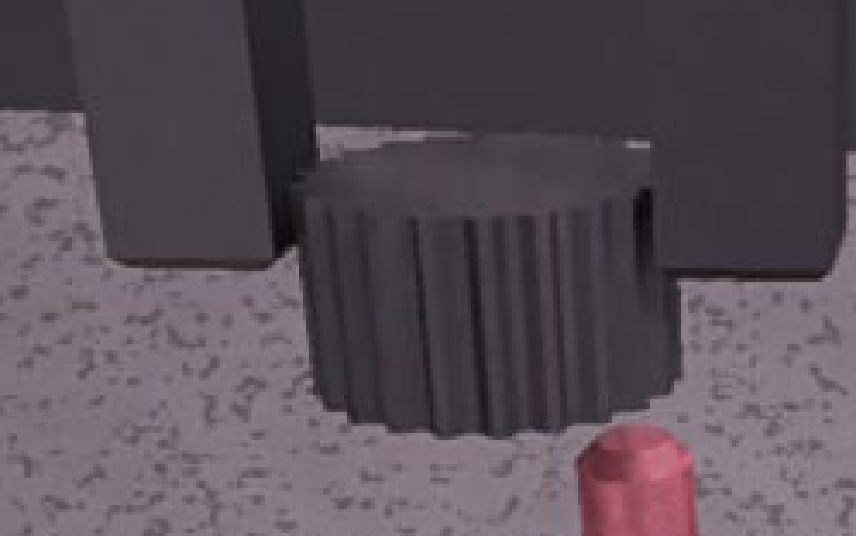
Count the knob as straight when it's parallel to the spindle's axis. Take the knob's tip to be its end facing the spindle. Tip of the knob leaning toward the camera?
Yes
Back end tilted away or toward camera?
away
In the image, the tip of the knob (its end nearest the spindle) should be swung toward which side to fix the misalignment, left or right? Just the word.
right
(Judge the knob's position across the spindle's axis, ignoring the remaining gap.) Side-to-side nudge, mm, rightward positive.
8.9 mm
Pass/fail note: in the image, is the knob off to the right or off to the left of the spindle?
Off to the left
